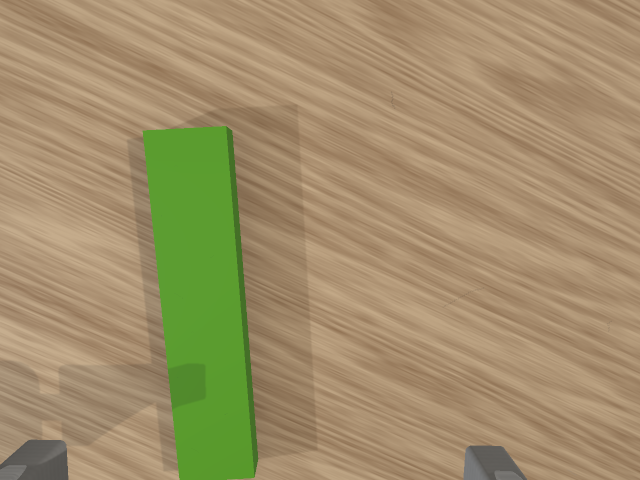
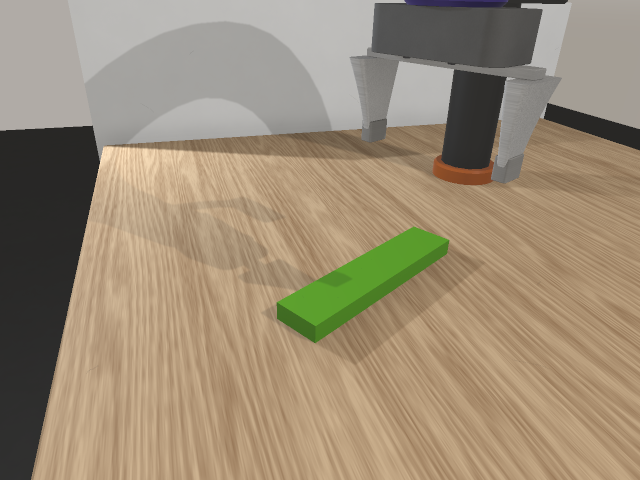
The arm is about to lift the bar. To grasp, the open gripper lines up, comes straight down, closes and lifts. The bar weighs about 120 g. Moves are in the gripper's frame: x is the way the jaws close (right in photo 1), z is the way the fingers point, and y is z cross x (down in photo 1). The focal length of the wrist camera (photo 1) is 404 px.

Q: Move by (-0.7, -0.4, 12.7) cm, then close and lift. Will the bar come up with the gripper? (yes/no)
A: no

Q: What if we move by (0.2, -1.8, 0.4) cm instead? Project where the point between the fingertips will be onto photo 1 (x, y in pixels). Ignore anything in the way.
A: (279, 402)

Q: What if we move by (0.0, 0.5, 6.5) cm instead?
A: (284, 377)

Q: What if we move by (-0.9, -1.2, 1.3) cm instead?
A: (241, 406)

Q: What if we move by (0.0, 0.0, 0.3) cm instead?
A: (269, 467)

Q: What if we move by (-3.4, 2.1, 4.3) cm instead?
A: (188, 446)

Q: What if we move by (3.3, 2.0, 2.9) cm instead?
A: (375, 470)
